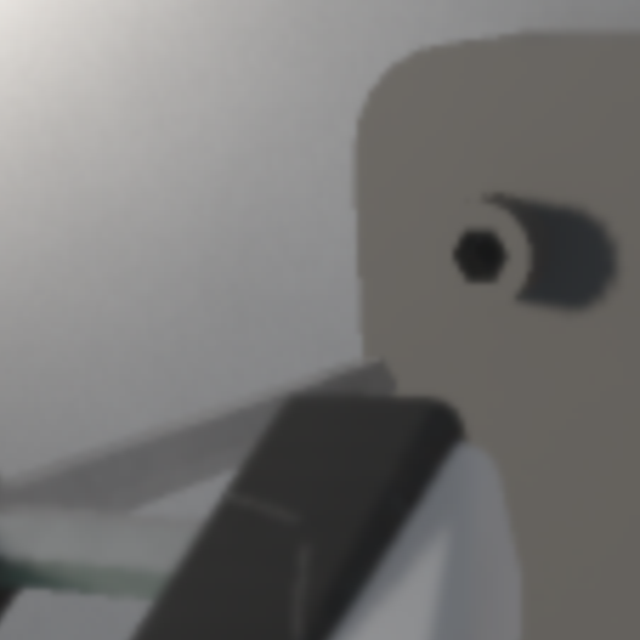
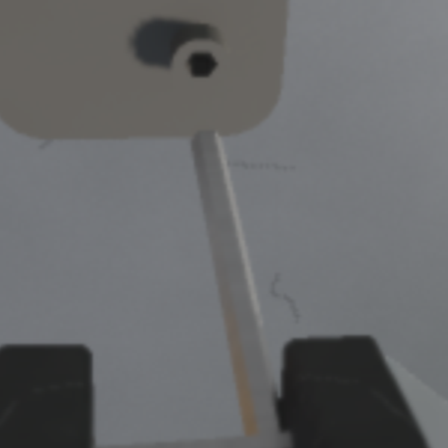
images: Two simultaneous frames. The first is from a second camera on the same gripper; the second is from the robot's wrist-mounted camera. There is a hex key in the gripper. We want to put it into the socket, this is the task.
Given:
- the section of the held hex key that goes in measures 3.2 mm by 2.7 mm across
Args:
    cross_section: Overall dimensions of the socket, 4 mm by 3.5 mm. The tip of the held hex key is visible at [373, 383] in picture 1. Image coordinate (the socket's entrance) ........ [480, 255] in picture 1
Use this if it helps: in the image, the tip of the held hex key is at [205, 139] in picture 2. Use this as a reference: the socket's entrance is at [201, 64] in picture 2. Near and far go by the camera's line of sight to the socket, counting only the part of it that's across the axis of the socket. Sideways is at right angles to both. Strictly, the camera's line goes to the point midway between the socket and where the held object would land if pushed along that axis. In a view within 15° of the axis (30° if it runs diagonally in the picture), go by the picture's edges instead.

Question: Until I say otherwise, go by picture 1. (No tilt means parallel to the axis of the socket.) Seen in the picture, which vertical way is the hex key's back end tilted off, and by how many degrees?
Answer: Up, 4°
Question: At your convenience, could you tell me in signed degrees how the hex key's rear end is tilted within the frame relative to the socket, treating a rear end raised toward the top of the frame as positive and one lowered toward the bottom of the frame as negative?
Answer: +4°
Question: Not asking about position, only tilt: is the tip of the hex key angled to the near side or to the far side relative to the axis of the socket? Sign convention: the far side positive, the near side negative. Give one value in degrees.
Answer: -2
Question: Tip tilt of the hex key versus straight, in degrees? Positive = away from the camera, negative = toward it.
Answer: -2°
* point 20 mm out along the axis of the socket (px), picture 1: [352, 313]
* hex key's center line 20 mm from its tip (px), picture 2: [235, 285]
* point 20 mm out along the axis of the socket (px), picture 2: [216, 167]
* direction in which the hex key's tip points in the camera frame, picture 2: [-0.06, -0.63, 0.78]
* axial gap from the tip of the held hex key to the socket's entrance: 20.4 mm
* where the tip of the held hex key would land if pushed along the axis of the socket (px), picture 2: [191, 37]
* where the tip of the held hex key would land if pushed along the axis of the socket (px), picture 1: [500, 314]
